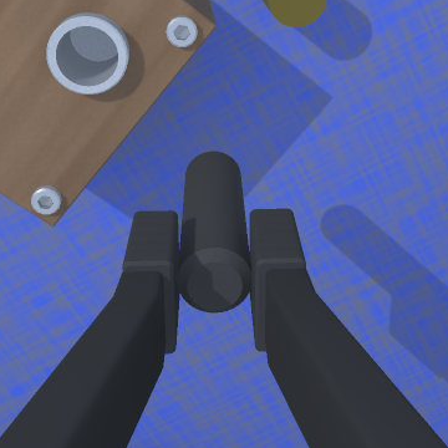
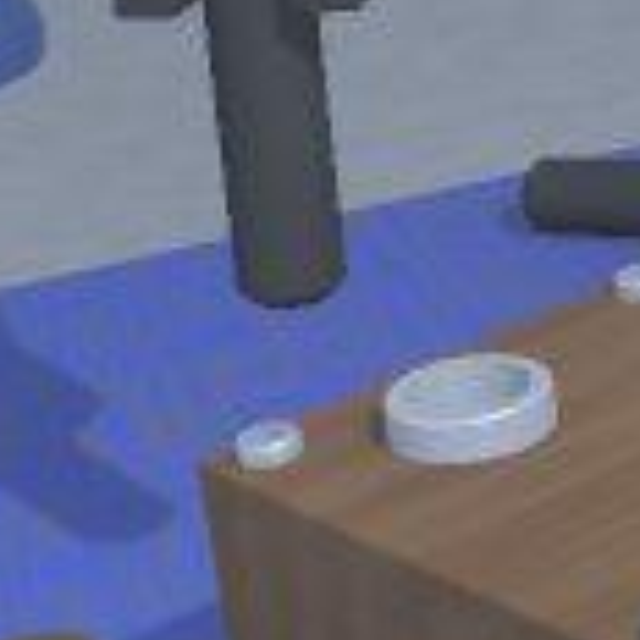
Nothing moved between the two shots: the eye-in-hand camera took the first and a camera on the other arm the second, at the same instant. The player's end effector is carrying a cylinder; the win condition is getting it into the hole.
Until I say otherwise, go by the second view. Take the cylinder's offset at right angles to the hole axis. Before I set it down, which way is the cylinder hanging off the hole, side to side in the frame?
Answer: Left

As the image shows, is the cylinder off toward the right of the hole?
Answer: No

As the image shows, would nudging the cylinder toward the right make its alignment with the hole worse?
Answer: No

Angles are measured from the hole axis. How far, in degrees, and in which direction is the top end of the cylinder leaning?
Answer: 2.7° to the right

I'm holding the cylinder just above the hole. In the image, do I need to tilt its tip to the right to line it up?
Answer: Yes

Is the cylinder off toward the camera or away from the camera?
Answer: away from the camera

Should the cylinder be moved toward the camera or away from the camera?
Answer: toward the camera
